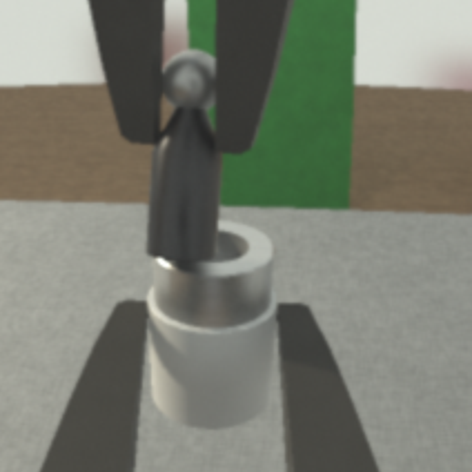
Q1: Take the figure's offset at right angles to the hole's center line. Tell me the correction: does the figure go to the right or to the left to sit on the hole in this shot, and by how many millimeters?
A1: To the right, 7 millimeters
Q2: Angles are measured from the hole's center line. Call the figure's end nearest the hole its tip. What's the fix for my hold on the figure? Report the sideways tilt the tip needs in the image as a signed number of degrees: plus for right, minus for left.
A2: 3°
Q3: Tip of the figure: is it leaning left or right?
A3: Left.
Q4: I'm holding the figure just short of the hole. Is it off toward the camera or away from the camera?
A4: It's off toward the camera.
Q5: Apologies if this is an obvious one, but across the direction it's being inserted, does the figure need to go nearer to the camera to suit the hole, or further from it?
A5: further
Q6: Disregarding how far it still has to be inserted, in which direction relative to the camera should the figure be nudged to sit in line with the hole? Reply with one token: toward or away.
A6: away
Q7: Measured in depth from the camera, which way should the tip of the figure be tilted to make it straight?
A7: Away from the camera
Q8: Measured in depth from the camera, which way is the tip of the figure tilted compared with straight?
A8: Toward the camera
